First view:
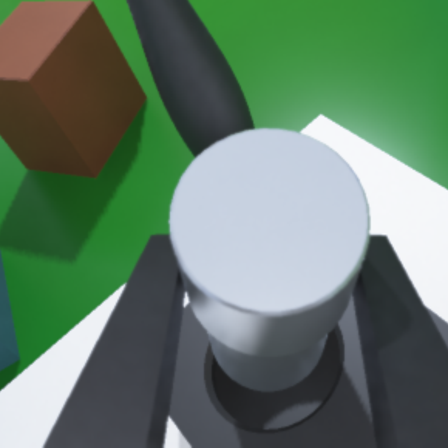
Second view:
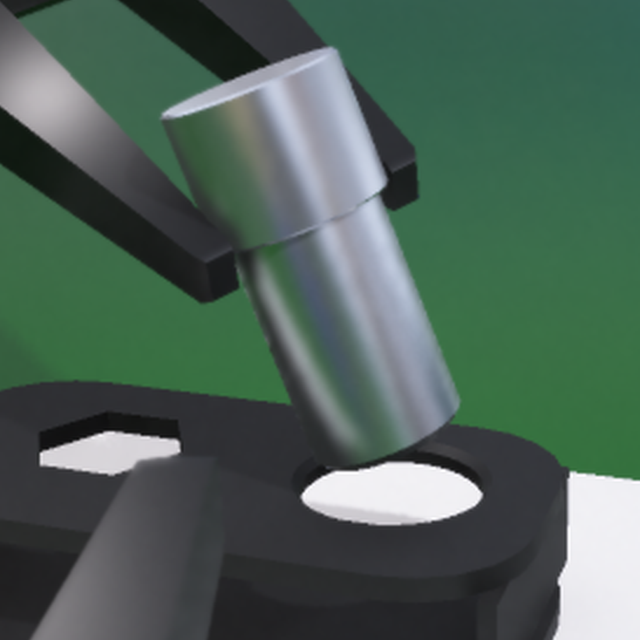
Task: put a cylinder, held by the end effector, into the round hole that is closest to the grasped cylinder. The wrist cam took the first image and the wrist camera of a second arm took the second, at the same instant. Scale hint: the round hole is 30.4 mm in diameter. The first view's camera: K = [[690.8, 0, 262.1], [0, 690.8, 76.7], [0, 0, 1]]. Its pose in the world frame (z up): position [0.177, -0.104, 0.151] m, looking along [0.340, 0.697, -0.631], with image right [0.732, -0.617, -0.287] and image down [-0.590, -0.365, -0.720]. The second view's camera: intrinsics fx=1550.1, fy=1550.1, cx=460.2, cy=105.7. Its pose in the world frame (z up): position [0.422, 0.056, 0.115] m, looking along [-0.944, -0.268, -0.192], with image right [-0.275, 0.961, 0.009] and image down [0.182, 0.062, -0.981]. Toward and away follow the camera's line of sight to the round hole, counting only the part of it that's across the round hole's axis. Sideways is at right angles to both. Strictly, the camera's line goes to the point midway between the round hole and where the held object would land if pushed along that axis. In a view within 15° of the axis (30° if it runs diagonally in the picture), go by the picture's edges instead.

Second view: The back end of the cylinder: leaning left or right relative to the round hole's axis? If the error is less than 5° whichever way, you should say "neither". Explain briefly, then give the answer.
Tip at [391, 437]
50 mm back along its center line: [277, 154]
If it were straight, that would be at [391, 137]
The difference has a component of 114.7 px left
At about 6.37 px/mm, that's 114.7 / 6.37 = 18.0 mm
Its back end leans asin(18.0 / 50) = 21° that way, so its tip points right
Answer: Left
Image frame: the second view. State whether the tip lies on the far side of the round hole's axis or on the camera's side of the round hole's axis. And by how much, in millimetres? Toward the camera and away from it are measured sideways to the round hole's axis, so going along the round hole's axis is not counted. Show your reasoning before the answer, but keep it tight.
The second view: tip at [391, 437], round hole at [392, 479]
The first view: tip at [267, 331], round hole at [272, 356]
Let g be the gap along the axis, d the offset away from the second view's camera, and s the offset to the right in the second view
s ≈ -0.2 mm
In the second view it looks 6.6 mm out along the axis: 0.91 g + 0.42 d = 6.6
In the first view it looks 1.9 mm across the axis (right is positive): -0.86 d - 0.5 s = 1.9
Solving: g = 8.2 mm, d = -2.1 mm
Answer: Camera's side, 2.1 mm
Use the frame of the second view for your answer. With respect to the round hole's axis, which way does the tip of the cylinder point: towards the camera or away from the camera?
Towards
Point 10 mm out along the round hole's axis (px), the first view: [259, 335]
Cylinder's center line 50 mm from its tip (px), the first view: [269, 245]
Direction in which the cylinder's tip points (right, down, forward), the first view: [0.00, 0.58, 0.82]
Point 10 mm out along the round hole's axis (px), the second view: [392, 421]
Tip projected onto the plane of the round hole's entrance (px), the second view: [391, 484]
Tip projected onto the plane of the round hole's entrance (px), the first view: [277, 348]
